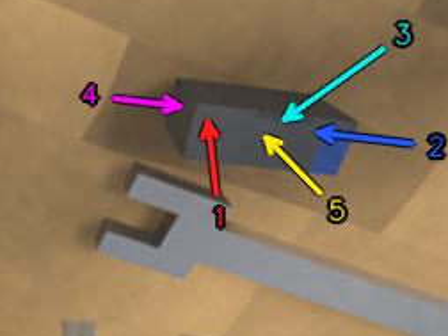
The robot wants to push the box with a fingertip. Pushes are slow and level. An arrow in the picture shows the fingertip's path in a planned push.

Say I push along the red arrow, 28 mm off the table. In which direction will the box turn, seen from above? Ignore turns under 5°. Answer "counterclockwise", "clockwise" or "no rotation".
clockwise
